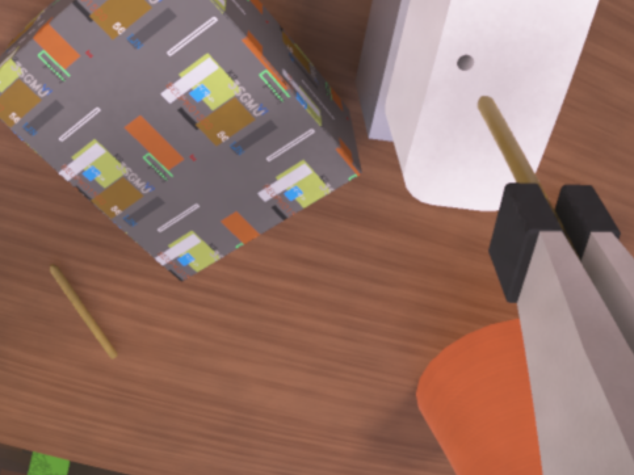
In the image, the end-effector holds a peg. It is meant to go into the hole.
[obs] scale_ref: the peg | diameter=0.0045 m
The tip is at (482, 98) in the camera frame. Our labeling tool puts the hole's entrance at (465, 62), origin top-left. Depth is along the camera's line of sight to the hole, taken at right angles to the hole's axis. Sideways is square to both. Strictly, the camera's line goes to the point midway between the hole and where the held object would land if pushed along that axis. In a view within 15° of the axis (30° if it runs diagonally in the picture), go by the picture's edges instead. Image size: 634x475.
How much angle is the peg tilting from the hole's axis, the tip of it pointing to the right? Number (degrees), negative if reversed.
-1
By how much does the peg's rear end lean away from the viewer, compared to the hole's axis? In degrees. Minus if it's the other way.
0
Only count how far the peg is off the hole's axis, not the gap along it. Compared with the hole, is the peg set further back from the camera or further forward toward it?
Further back
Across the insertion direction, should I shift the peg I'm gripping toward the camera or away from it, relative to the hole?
I should shift it toward the camera.
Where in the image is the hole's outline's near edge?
(461, 55)
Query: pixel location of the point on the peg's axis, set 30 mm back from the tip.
(519, 165)
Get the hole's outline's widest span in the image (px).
18 px
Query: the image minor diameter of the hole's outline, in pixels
16 px
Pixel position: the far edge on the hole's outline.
(469, 69)
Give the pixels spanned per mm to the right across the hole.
3.7
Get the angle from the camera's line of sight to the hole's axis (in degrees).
30°
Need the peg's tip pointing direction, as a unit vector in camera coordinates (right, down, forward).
[0.02, -0.62, 0.79]
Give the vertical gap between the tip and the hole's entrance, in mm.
18.4 mm
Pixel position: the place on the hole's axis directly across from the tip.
(483, 95)
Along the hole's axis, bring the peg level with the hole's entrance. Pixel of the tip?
(465, 66)
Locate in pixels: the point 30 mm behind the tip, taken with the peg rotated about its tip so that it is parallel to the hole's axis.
(517, 166)
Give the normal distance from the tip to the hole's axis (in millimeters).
1.0 mm
